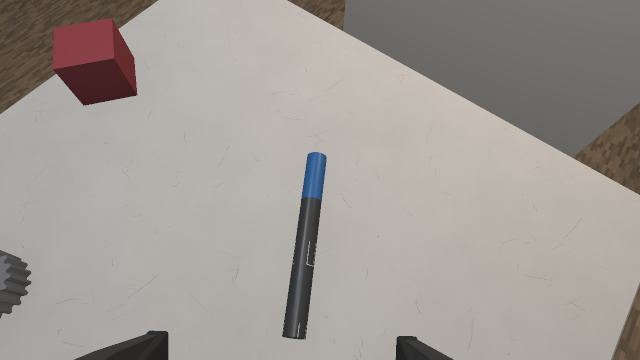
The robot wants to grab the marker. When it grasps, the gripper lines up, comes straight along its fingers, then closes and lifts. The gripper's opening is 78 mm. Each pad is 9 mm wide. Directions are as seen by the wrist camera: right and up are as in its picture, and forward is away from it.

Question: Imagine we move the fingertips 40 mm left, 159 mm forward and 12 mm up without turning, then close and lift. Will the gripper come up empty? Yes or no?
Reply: Yes

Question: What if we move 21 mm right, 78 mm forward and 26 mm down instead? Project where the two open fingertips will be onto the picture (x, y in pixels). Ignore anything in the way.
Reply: (263, 333) and (407, 336)

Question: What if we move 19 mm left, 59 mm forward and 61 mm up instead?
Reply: (177, 171) and (334, 175)

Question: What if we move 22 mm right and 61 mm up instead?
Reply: (232, 170) and (458, 176)

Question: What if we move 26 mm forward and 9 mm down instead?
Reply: (193, 342) and (383, 346)

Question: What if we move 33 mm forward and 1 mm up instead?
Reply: (198, 311) and (380, 315)

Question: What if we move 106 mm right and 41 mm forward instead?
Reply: (440, 307) and (613, 311)

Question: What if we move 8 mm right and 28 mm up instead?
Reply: (191, 266) and (418, 271)
